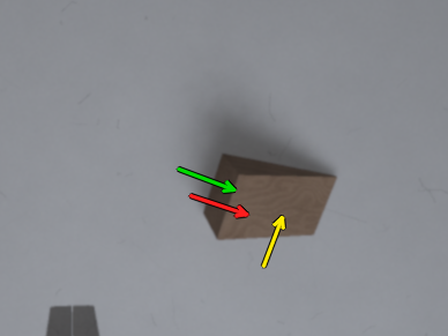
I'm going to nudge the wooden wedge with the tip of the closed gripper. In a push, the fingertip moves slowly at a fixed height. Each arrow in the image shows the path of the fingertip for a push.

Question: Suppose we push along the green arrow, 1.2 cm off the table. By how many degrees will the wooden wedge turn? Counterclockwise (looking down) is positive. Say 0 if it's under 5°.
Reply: 0
